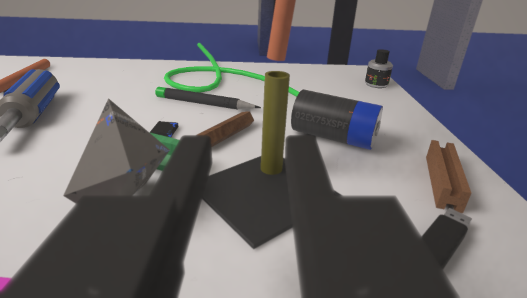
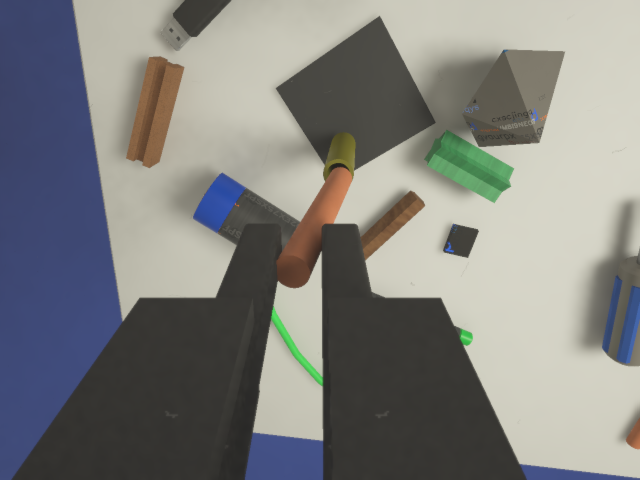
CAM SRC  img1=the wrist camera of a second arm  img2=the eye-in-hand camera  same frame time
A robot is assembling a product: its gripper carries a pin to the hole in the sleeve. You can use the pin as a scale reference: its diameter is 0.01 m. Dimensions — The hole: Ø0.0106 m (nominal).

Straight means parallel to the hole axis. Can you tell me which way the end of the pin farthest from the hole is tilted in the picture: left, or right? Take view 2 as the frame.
Left

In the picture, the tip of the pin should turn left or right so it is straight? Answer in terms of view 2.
left

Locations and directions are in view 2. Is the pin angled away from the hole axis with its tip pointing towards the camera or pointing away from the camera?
towards

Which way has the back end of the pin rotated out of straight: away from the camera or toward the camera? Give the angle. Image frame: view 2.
Away from the camera, 2°
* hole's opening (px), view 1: [277, 74]
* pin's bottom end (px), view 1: [276, 58]
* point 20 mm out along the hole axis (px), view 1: [279, 38]
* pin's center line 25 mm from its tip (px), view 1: [284, 9]
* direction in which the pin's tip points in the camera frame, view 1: [-0.15, 0.87, 0.47]
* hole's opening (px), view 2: [338, 174]
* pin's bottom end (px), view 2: [340, 178]
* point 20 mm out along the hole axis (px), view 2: [336, 187]
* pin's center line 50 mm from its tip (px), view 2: [317, 223]
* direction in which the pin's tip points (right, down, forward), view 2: [0.20, -0.42, 0.88]
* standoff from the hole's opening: 9.4 mm
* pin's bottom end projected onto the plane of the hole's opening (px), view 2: [341, 172]
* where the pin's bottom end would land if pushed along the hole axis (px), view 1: [275, 75]
